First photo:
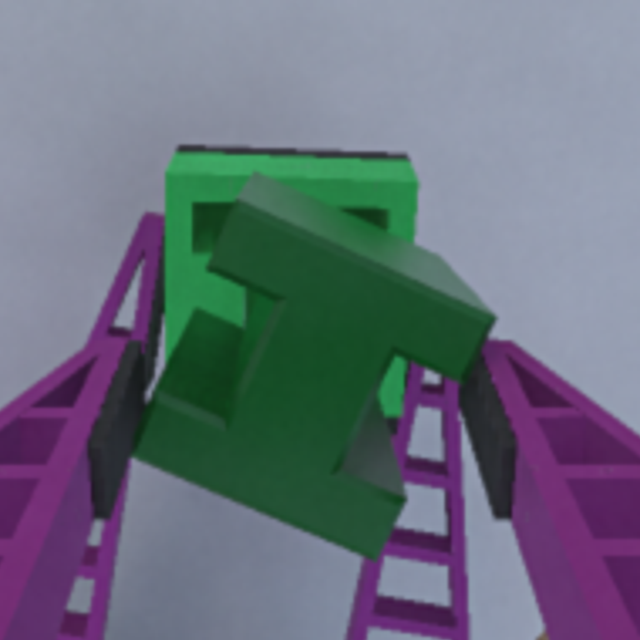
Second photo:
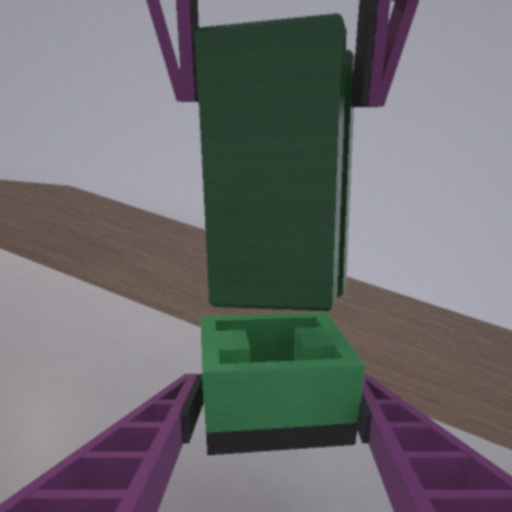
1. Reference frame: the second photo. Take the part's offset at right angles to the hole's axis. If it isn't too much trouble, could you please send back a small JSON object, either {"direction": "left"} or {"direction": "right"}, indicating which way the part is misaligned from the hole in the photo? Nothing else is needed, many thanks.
{"direction": "right"}

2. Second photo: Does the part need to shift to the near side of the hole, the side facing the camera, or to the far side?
near

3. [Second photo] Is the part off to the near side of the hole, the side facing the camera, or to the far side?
far

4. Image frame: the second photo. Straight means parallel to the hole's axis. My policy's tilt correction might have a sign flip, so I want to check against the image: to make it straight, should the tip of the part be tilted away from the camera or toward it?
The tip should be tilted away from the camera.
